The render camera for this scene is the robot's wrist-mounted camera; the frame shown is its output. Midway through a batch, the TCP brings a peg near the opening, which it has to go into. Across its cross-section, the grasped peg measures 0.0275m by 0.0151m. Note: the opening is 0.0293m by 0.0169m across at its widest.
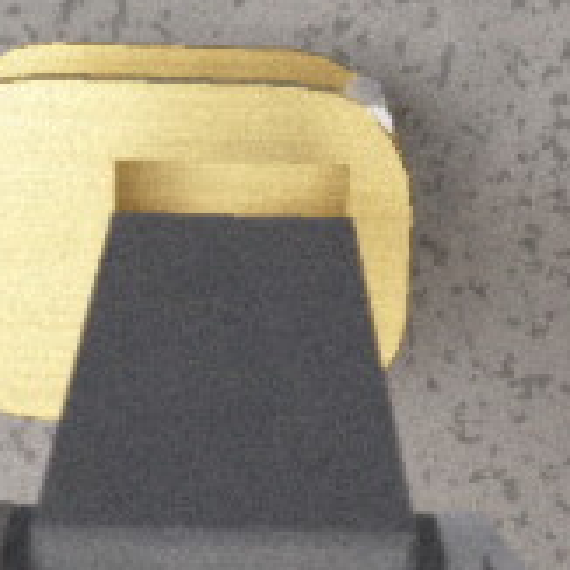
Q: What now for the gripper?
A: It's lined up and straight, so push it straight in.

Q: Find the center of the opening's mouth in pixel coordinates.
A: [230, 228]

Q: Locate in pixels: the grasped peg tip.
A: [231, 276]

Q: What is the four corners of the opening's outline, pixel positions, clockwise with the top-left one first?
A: [113, 158], [350, 165], [344, 297], [113, 291]

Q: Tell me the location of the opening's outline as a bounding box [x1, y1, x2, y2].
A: [113, 158, 350, 297]

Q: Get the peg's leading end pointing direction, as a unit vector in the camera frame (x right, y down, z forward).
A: [-0.02, -0.37, 0.93]

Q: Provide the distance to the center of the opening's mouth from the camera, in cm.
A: 27.3 cm

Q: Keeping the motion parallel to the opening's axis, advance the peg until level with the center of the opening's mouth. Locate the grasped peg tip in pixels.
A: [232, 228]

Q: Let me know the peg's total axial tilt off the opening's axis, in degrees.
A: 0
